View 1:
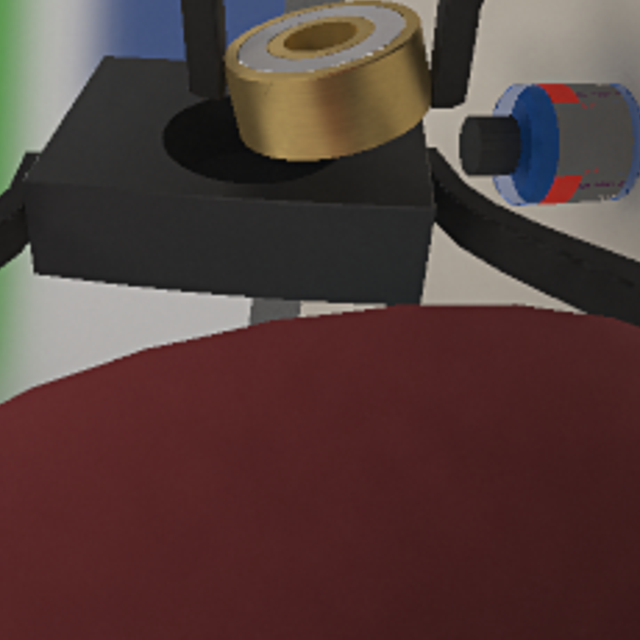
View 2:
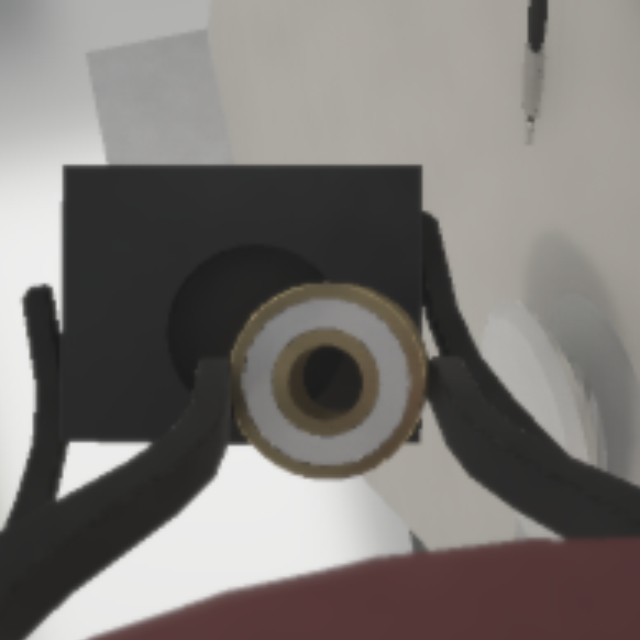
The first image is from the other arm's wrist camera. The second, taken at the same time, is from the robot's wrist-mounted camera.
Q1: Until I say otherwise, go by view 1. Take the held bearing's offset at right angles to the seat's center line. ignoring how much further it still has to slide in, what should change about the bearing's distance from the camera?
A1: make it farther
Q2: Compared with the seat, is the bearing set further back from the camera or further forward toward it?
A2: Further forward
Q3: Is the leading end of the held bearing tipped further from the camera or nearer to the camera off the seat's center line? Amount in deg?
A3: 3° nearer
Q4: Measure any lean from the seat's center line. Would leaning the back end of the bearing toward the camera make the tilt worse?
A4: No
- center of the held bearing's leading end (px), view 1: [335, 110]
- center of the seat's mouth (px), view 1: [254, 134]
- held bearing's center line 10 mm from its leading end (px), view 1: [322, 47]
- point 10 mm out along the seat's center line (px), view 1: [254, 77]
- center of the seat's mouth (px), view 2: [256, 333]
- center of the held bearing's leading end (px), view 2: [337, 376]
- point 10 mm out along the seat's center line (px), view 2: [256, 338]
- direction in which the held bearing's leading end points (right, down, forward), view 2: [0.26, 0.14, 0.96]
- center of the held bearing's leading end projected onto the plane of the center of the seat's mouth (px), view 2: [333, 370]
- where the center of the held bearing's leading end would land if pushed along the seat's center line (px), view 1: [332, 158]
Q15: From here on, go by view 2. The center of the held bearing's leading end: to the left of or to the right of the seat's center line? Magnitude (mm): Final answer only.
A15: 12.4 mm right
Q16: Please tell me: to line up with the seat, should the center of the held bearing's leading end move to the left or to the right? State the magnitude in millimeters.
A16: 12.4 mm left
